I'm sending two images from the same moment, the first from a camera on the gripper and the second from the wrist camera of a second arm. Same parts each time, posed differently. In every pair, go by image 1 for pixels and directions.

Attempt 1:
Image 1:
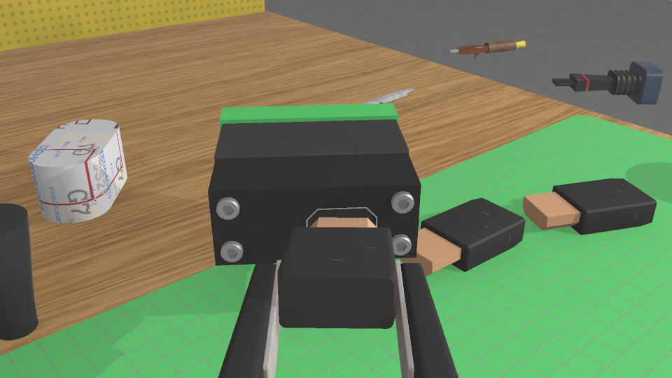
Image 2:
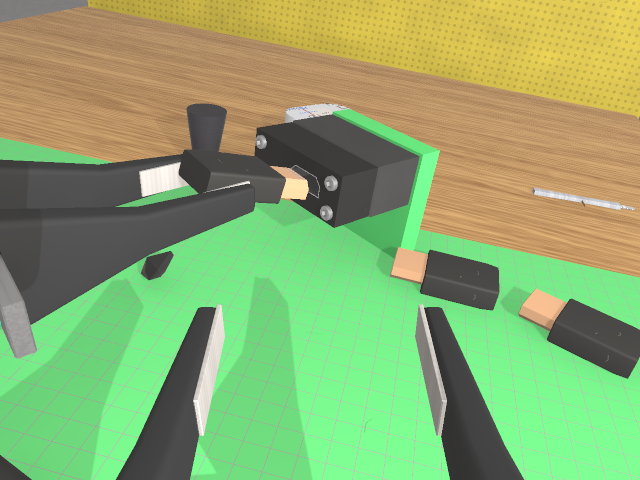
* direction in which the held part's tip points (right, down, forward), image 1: [0.04, -0.23, 0.97]

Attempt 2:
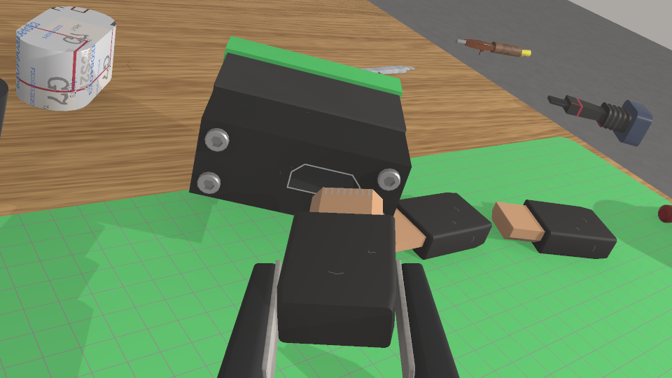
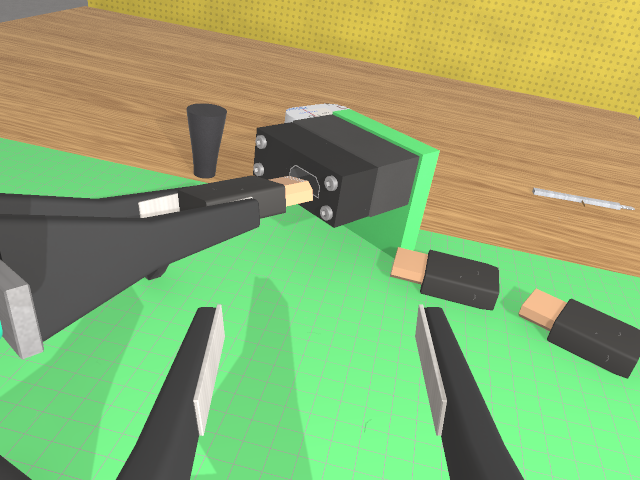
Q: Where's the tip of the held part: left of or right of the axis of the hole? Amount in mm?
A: 7 mm right
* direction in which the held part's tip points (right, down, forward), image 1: [0.07, -0.50, 0.86]

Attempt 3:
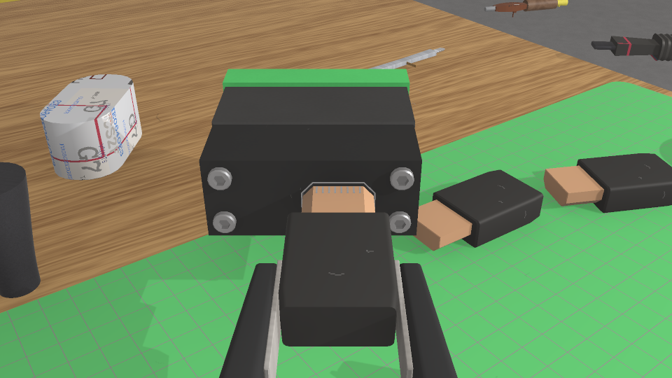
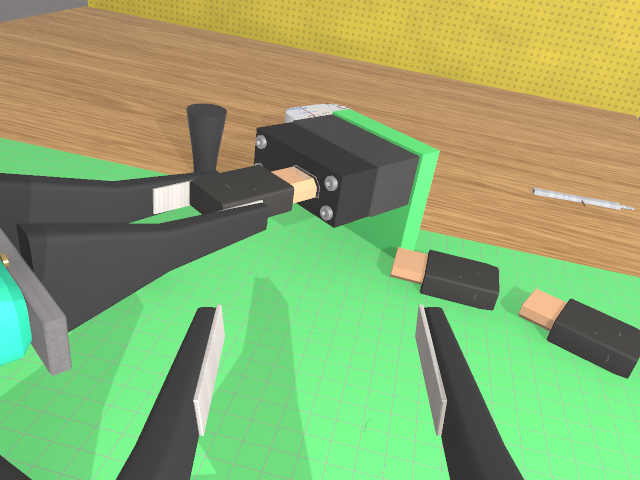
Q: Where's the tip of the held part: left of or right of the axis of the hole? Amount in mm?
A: 0 mm
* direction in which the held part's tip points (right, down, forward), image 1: [0.00, -0.52, 0.85]

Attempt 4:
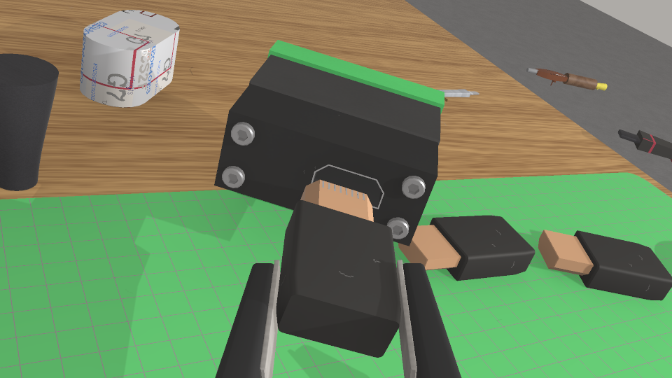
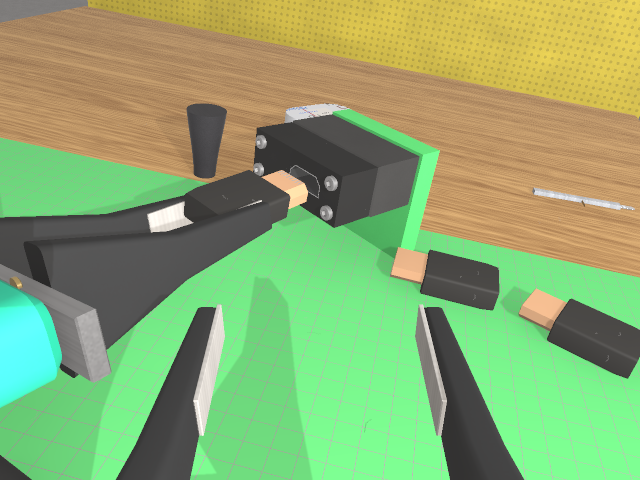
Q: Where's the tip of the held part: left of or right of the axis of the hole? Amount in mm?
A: 2 mm left
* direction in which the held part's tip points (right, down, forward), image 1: [0.00, -0.52, 0.85]

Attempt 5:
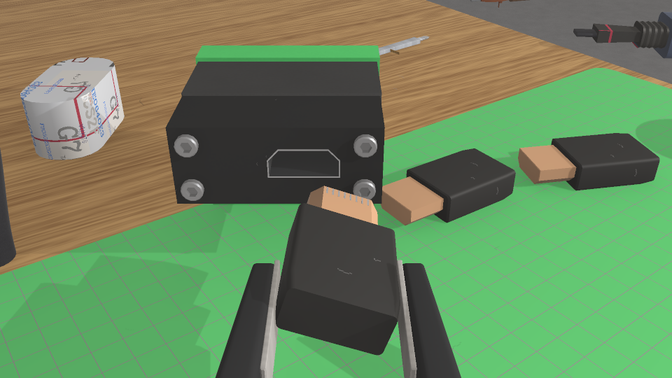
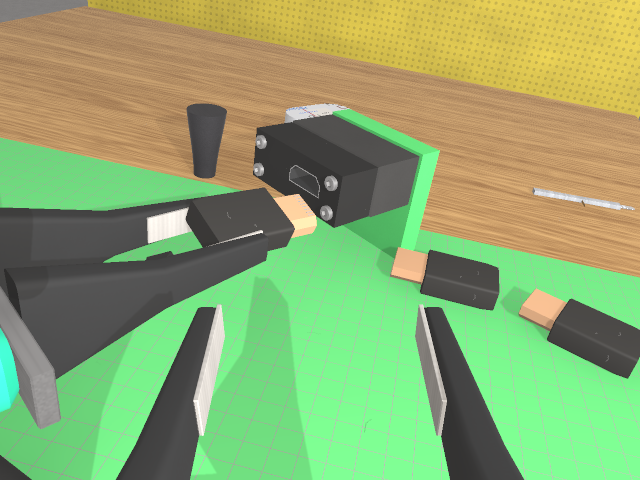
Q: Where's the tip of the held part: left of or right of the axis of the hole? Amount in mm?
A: 12 mm right
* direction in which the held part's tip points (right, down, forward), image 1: [0.04, -0.46, 0.89]

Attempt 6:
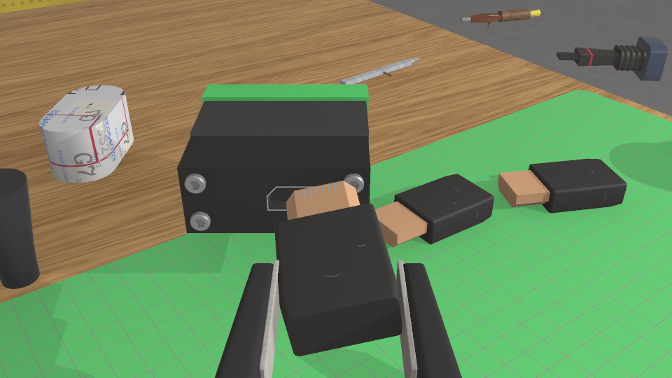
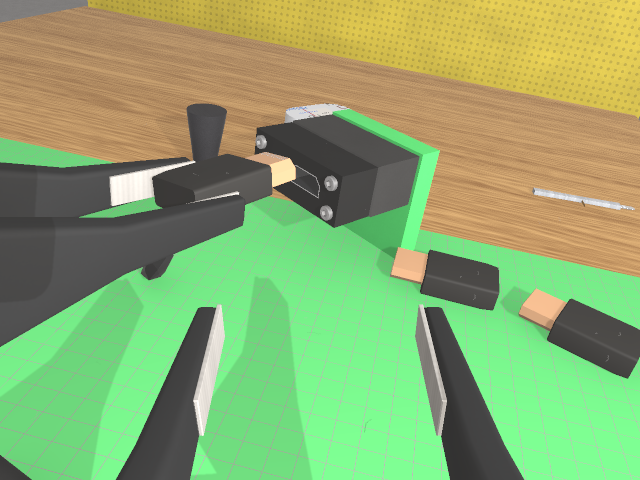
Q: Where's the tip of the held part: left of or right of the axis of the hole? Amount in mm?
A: 7 mm right
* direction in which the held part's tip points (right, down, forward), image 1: [-0.12, -0.53, 0.84]
